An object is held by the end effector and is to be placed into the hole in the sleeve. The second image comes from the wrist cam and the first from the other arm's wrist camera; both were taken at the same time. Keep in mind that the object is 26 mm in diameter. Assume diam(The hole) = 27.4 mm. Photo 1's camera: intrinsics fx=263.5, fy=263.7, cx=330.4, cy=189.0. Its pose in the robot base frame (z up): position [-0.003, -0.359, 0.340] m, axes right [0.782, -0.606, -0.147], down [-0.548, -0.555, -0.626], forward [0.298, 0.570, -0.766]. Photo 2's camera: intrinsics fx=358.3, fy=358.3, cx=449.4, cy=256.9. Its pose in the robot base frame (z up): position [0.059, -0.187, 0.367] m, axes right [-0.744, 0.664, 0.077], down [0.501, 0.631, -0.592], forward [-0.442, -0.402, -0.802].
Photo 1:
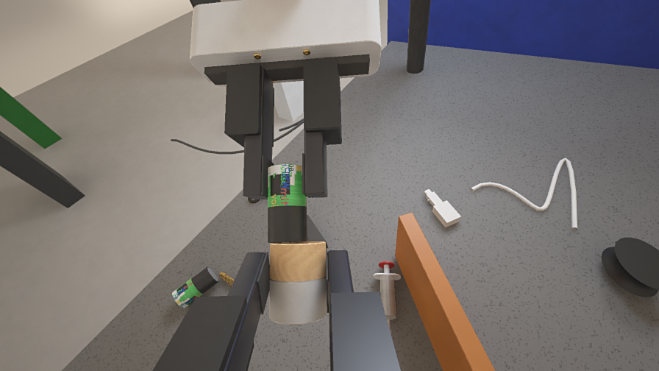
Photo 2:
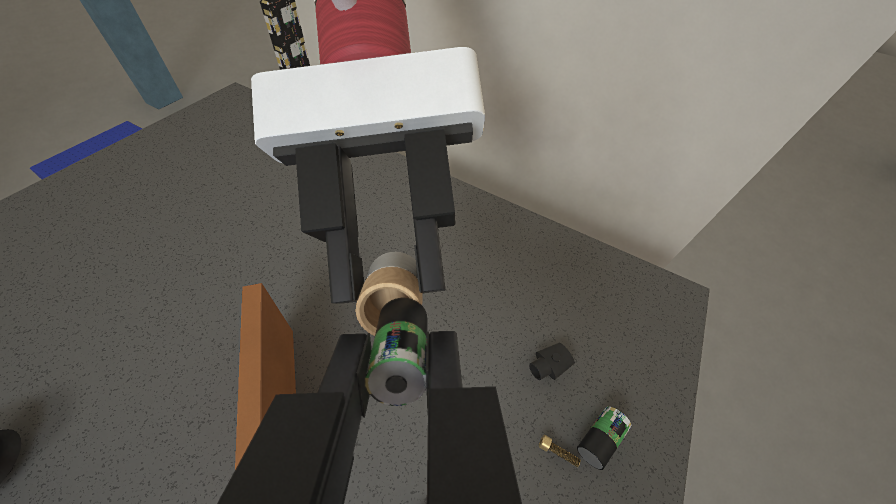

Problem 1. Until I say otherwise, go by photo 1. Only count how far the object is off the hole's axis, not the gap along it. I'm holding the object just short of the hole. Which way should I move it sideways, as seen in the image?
Right.
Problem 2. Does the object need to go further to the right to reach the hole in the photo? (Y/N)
Y
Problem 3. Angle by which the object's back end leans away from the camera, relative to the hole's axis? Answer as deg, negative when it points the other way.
0
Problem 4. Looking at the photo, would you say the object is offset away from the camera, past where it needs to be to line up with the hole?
Yes
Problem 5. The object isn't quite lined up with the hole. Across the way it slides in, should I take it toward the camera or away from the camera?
toward
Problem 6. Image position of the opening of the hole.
(298, 242)
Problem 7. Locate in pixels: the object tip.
(287, 242)
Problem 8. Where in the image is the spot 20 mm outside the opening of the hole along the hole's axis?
(298, 211)
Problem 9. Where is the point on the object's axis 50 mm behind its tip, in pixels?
(287, 168)
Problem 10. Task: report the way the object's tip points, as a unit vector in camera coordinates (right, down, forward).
[0.04, 0.99, -0.15]
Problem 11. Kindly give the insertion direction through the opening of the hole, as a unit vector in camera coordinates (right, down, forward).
[0.02, 0.99, -0.15]
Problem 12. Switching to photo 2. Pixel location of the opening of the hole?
(388, 312)
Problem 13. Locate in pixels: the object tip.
(403, 317)
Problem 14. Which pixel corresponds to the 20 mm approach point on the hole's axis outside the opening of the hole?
(384, 334)
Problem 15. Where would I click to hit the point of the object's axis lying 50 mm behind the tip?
(396, 383)
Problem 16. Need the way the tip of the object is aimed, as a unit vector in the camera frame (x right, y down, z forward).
[-0.06, -0.39, 0.92]
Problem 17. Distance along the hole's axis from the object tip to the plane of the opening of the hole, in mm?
0.3 mm
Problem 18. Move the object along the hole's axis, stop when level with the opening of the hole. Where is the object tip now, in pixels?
(403, 317)
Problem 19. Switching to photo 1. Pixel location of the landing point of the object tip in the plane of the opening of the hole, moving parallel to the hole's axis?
(287, 242)
